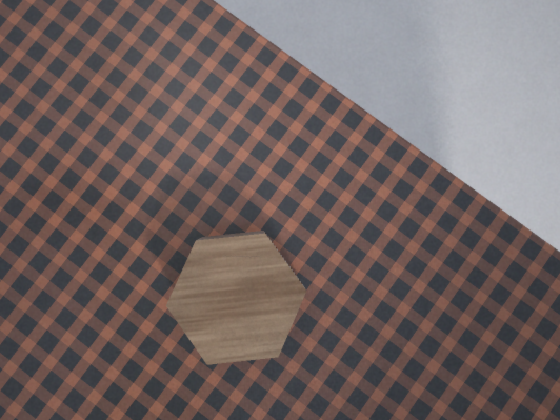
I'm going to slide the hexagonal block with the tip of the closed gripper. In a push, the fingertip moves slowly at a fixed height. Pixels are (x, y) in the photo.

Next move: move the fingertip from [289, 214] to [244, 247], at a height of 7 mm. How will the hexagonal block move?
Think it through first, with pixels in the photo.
In the photo, it goes mostly left.
The center of mass is at [237, 292].
The push's line passes above the center of mass.
Pushing left, above the center of mass, turns it counterclockwise.
Answer: It slides, and turns counterclockwise by about 15° (seen from above).
